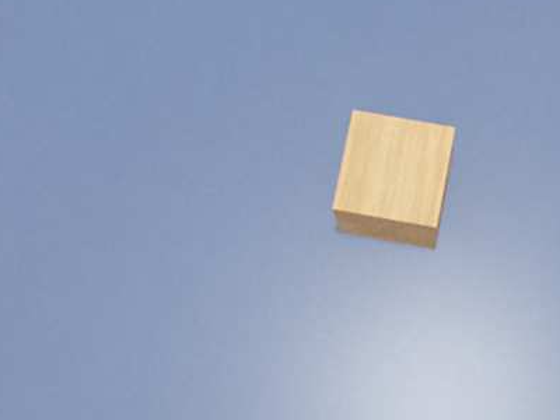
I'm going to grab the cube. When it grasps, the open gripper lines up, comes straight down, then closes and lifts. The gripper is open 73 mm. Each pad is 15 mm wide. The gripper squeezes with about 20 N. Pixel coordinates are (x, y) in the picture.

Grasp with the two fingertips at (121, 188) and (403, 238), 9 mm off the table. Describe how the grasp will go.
A finger hits the cube on the way in.
